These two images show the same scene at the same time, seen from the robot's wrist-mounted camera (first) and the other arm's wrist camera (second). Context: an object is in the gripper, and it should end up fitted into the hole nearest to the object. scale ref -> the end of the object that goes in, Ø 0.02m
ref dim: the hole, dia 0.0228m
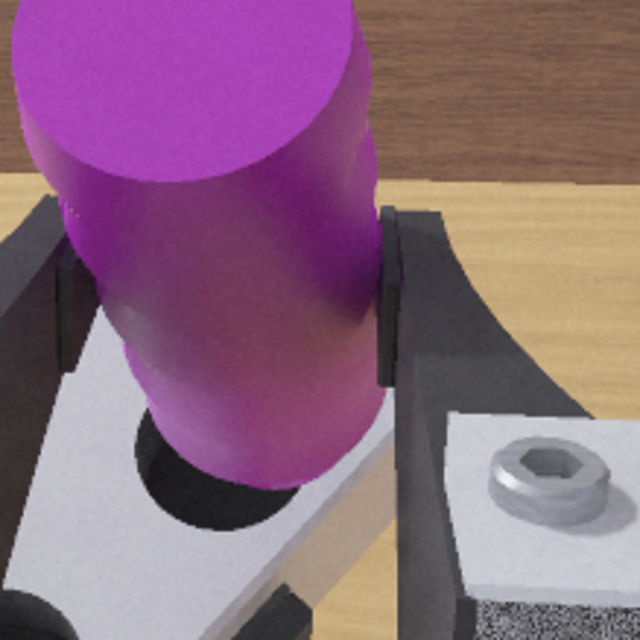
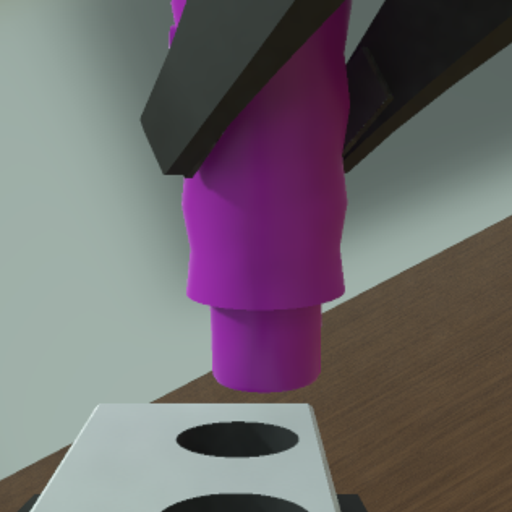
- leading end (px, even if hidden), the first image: [278, 412]
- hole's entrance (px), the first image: [223, 445]
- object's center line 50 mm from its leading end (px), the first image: [231, 228]
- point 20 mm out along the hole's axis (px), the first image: [217, 380]
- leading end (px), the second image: [266, 375]
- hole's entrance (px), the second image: [237, 438]
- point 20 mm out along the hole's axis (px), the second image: [237, 330]
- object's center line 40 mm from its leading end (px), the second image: [263, 145]
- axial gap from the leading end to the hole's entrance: 10.7 mm
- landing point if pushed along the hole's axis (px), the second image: [266, 431]
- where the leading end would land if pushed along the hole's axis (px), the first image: [279, 446]
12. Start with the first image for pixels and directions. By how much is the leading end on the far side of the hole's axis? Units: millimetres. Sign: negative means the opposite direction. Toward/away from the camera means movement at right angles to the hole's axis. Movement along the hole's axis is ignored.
-0.6
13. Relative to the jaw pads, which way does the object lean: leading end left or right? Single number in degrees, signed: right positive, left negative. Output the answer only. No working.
4.3
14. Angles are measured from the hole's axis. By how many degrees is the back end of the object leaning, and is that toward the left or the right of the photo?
4.7°, toward the left.
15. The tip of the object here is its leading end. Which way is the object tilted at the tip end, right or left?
Right
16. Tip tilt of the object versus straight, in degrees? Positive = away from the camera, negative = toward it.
+2.8°
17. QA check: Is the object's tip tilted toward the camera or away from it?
The tip is tilted 2.8° away from the camera.
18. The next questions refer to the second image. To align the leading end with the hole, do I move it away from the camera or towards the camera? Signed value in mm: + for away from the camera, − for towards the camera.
-4.7
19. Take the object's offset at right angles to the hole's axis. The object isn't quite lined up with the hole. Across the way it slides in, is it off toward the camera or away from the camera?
away
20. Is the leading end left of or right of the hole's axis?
right
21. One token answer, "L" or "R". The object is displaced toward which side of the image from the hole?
R
